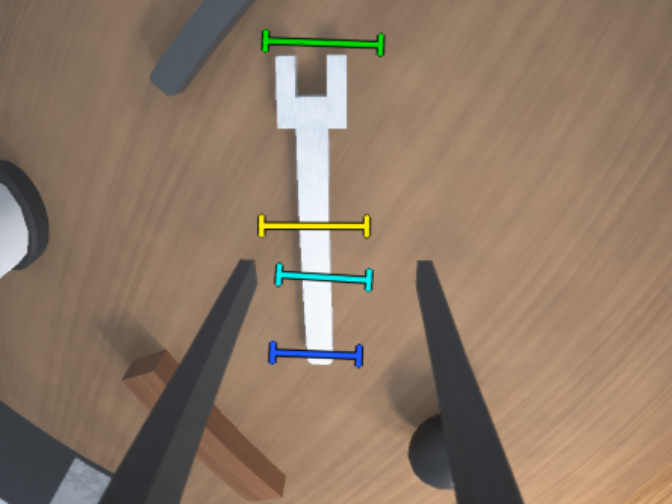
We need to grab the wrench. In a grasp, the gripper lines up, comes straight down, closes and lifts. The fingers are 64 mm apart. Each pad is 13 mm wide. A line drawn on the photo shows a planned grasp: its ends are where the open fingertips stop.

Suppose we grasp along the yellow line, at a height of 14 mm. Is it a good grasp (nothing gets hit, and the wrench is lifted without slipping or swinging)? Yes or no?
No
